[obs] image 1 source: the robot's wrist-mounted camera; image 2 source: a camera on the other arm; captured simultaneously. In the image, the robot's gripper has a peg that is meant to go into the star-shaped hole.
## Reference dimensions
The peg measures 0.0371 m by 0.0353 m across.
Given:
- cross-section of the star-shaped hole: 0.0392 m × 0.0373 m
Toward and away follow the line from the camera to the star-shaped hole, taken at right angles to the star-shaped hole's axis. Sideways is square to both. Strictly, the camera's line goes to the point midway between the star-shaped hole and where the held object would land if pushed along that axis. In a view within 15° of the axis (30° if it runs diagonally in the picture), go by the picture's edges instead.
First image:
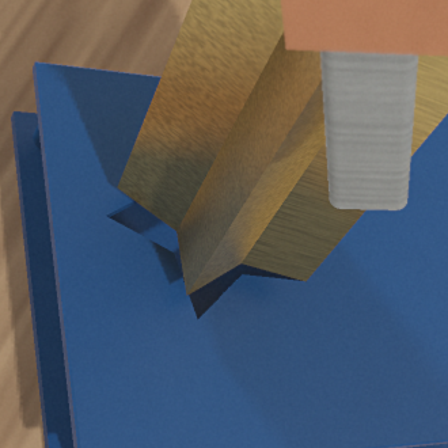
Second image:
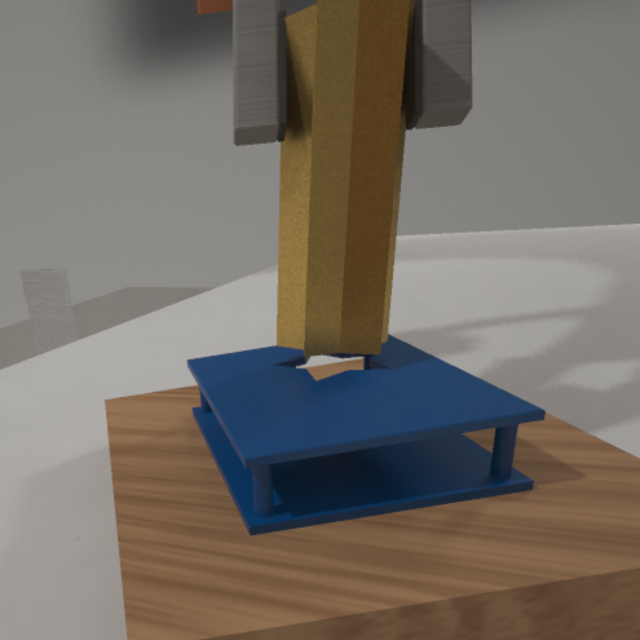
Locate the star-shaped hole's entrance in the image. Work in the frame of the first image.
(217, 220)

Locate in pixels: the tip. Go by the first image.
(226, 210)

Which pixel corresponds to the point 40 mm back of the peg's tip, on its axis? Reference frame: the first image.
(296, 94)

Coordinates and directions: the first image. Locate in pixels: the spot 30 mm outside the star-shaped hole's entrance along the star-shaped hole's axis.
(279, 154)

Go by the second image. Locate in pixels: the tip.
(333, 346)

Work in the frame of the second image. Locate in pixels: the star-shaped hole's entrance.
(333, 360)

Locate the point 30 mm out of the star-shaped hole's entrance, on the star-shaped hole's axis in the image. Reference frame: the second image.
(334, 270)

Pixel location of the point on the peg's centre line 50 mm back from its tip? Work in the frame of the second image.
(342, 184)

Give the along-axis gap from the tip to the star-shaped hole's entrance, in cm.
0.5 cm

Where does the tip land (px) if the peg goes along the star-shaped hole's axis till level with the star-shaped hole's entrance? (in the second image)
(333, 360)

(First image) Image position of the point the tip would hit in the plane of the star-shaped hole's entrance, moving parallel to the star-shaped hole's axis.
(217, 220)

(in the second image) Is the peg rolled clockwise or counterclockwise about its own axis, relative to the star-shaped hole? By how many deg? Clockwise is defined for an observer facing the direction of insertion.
Clockwise, 13°

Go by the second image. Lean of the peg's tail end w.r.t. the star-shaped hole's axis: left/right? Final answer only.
Right

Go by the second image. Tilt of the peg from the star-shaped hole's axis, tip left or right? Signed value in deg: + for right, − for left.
-3

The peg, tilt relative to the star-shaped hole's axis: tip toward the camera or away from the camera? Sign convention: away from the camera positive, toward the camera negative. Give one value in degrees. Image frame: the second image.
-6

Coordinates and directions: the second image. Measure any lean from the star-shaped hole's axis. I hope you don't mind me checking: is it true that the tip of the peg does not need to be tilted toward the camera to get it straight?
Yes

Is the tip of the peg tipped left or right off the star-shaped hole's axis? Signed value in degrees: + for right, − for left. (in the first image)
6

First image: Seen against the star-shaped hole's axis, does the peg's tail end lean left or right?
Left
